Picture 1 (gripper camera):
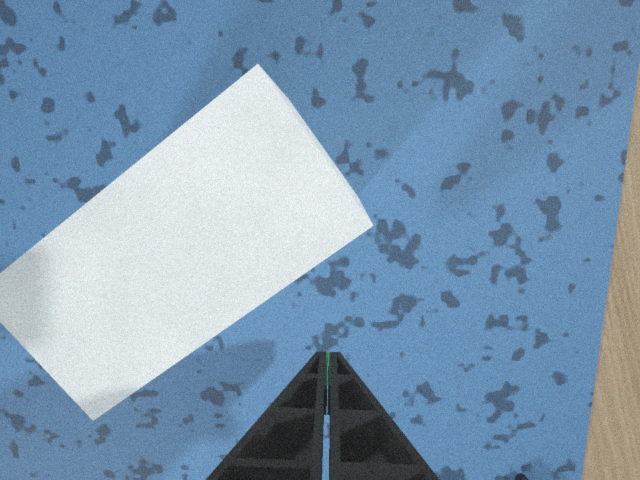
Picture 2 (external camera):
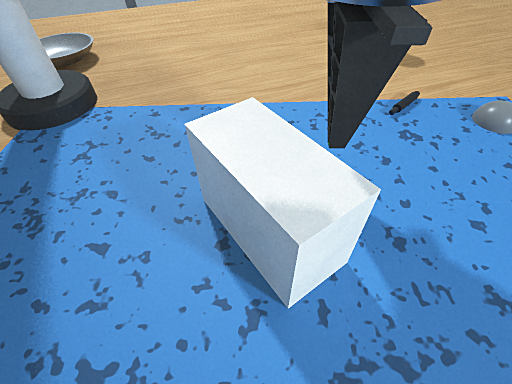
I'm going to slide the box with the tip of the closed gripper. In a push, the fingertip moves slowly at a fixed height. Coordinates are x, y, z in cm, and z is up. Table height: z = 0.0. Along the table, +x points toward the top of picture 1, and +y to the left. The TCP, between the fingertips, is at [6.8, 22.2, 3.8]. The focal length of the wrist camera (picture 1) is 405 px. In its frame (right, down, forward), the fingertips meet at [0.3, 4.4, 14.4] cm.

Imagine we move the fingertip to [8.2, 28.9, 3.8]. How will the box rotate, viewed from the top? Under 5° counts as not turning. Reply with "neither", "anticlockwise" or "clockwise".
clockwise
